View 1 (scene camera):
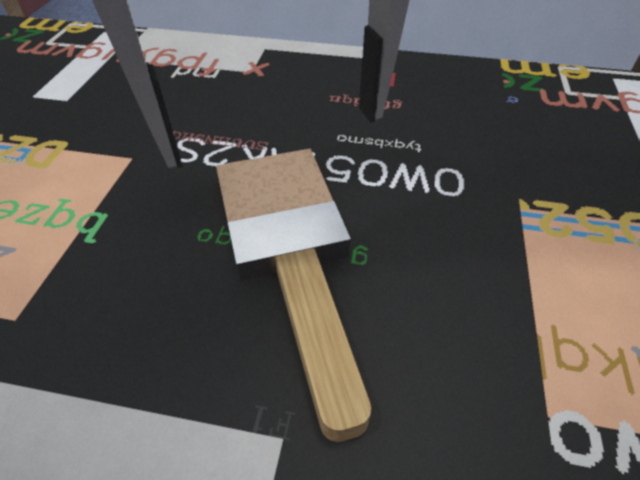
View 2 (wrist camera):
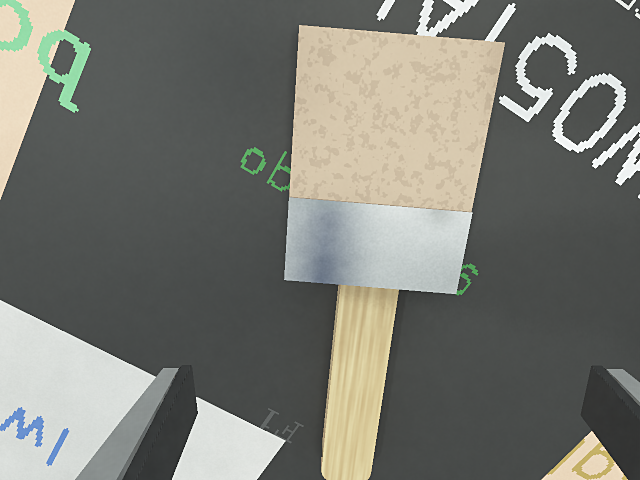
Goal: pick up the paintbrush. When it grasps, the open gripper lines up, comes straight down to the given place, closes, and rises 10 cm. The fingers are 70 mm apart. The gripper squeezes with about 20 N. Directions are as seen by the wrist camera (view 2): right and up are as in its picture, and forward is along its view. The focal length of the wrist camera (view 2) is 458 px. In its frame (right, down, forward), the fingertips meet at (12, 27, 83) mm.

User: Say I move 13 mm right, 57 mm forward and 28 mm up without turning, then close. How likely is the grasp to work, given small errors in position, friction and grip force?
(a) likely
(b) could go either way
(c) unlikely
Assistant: b

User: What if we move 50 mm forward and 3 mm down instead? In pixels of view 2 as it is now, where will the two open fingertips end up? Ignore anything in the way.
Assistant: (242, 344) and (484, 345)

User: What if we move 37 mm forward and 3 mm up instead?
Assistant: (233, 331) and (501, 331)
